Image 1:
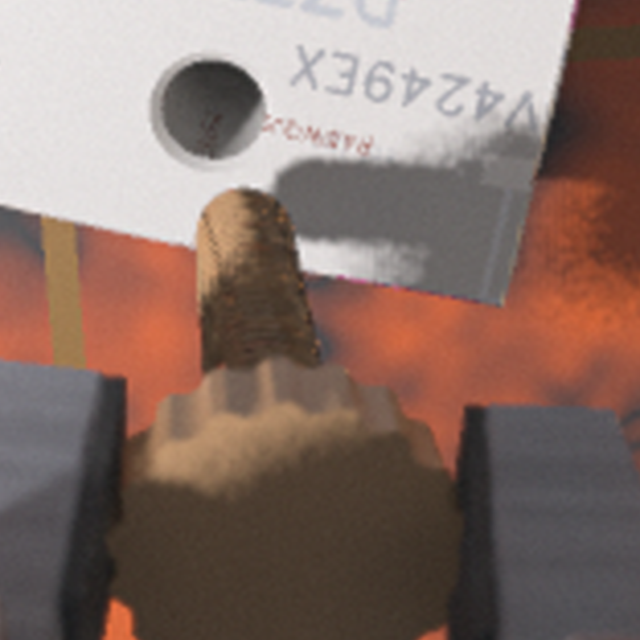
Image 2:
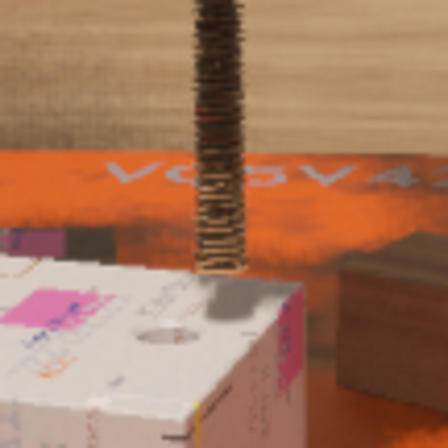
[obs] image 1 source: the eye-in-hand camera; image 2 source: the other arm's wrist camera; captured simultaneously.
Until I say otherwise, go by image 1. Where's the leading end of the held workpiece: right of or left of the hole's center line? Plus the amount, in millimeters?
right, 4.7 mm
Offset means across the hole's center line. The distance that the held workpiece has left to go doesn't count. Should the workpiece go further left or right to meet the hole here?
left
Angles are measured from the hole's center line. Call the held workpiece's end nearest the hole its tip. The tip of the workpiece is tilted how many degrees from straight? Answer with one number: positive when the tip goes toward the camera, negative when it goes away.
-2°
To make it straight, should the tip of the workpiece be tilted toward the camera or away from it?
The tip should be tilted 2° toward the camera.
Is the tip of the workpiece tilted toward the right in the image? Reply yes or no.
no
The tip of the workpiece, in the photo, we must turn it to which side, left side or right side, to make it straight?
right
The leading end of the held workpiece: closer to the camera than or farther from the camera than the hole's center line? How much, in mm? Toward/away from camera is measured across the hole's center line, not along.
farther, 6.5 mm
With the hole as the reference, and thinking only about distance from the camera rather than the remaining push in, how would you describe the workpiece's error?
Further from the camera than the target
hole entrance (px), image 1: [212, 112]
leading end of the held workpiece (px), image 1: [243, 230]
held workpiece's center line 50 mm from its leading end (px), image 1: [285, 539]
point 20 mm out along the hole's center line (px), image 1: [190, 191]
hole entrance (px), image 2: [168, 332]
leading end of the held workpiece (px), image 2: [221, 270]
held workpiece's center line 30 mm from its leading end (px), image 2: [218, 62]
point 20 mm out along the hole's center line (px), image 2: [166, 198]
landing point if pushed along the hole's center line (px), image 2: [221, 326]
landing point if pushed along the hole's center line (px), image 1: [250, 195]
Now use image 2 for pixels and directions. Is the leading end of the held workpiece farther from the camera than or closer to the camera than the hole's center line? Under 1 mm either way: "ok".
farther
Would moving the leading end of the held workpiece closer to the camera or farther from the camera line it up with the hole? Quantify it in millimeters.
closer, 2.2 mm
